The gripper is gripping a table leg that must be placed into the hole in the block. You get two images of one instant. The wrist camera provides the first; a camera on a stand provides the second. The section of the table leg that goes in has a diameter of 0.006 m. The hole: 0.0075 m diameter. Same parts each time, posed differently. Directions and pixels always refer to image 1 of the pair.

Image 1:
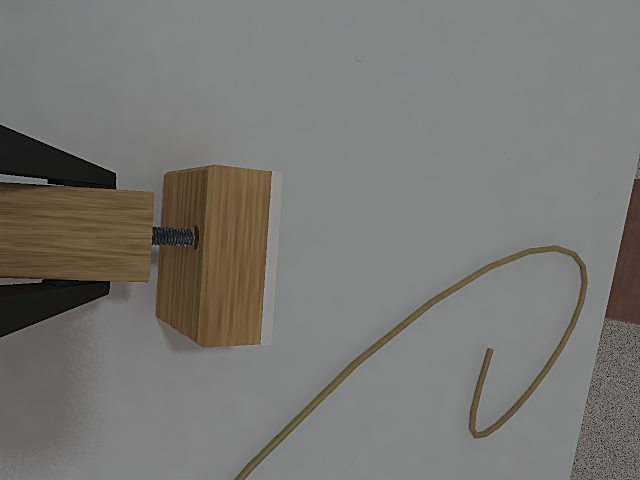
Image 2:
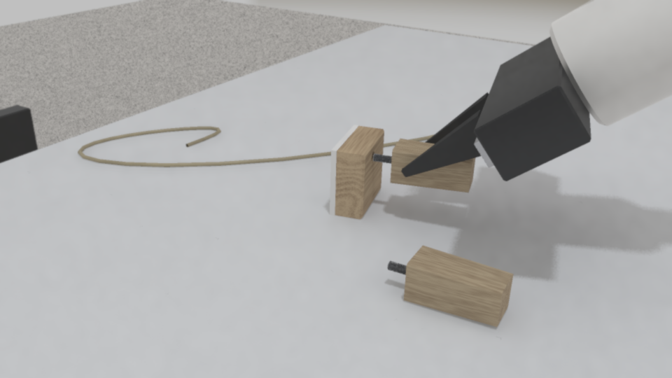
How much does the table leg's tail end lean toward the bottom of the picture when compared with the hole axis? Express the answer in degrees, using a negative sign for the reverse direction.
0
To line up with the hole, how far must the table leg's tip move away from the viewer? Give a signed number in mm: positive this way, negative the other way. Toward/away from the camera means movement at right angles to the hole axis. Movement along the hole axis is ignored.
0.0
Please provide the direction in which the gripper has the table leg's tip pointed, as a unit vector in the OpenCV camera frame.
[0.85, 0.04, 0.52]
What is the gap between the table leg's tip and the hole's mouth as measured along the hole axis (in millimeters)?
0.8

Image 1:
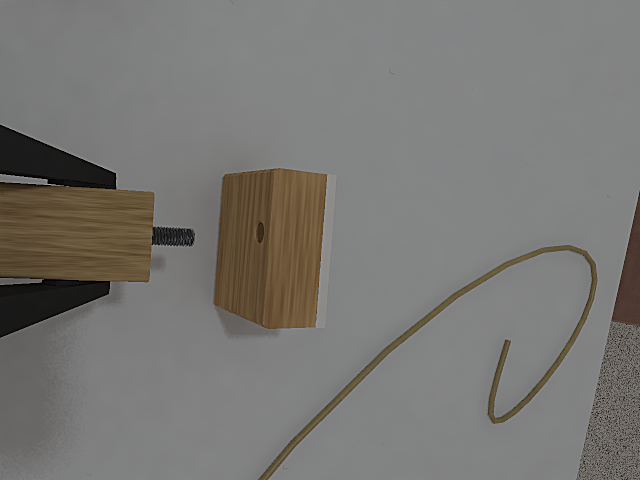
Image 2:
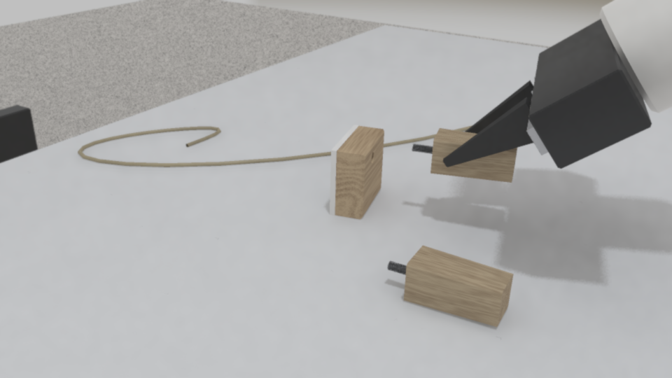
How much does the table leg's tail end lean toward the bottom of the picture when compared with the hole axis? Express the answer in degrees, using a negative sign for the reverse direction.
0
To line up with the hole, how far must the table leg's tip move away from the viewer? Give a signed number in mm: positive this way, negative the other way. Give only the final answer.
+10.7
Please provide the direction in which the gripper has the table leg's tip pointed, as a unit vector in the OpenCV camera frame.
[0.85, 0.04, 0.52]
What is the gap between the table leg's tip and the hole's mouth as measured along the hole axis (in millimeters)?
28.2

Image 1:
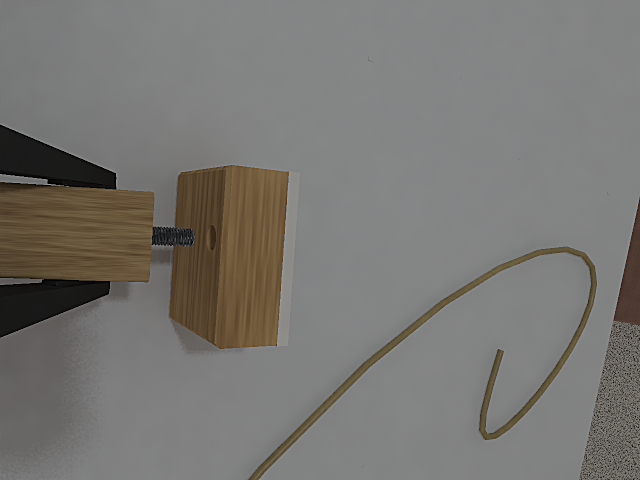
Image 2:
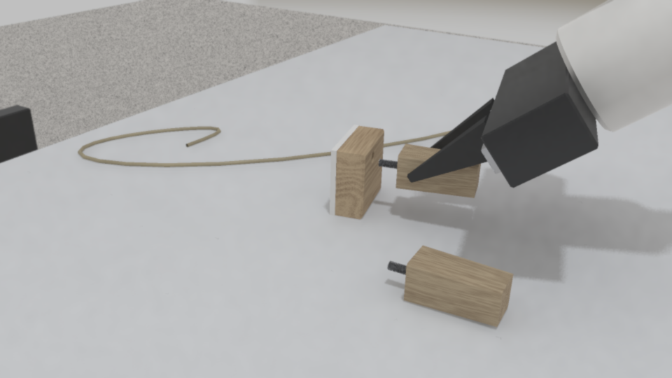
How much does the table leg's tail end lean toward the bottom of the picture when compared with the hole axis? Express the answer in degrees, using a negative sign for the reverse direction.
0
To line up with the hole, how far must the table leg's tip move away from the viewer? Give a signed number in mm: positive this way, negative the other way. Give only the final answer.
-3.6
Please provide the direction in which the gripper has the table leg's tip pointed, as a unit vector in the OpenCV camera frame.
[0.85, 0.04, 0.52]
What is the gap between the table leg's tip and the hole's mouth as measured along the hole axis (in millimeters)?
5.0
